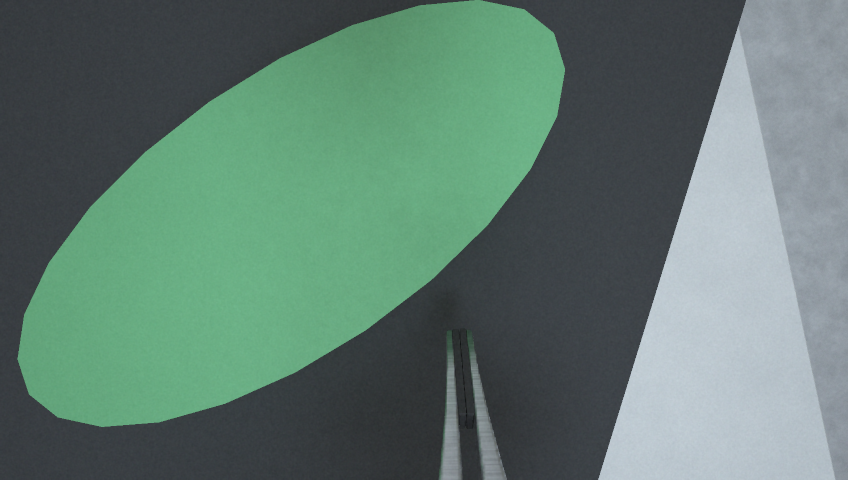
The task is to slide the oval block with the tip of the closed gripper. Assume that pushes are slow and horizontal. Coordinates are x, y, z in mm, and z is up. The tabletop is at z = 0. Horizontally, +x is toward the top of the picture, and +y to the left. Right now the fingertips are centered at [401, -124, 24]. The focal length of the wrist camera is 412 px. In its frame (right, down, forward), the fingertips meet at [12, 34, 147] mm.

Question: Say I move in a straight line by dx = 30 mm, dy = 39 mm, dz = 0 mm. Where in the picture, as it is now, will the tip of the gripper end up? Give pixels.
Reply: [349, 252]

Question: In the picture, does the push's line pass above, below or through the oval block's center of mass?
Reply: Through it

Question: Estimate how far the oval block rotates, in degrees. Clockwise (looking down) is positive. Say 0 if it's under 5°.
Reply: 0
